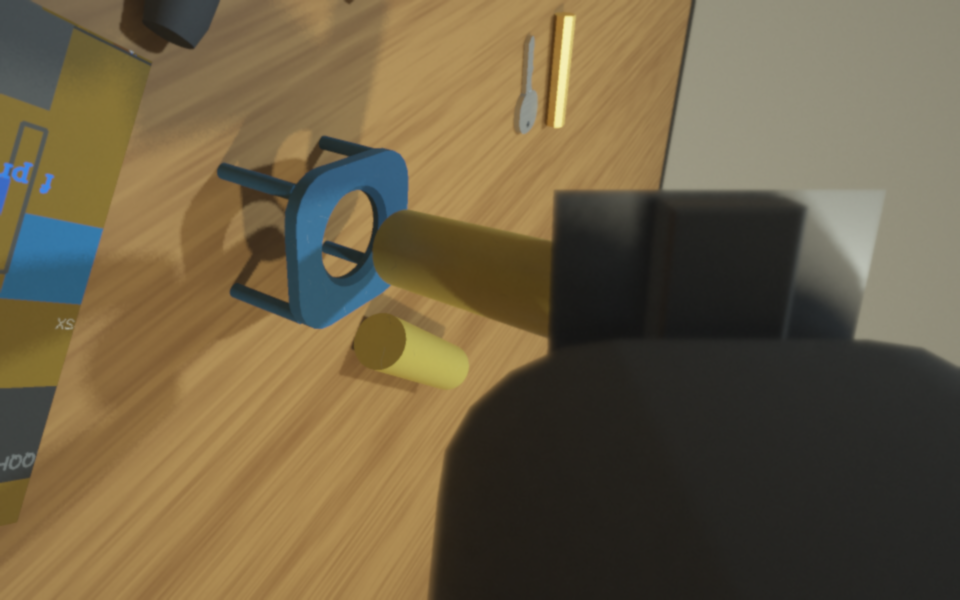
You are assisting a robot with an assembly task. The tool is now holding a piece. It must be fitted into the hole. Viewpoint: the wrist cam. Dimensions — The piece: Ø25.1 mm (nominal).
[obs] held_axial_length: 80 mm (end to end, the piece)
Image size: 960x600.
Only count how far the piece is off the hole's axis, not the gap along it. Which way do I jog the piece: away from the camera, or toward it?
toward
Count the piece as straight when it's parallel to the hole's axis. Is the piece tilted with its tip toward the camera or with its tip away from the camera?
It's tilted 18° with its tip away from the camera.
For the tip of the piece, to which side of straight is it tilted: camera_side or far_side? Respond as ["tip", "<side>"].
["tip", "far_side"]
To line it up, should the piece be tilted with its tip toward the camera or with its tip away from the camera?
Tilt it 18° with its tip toward the camera.
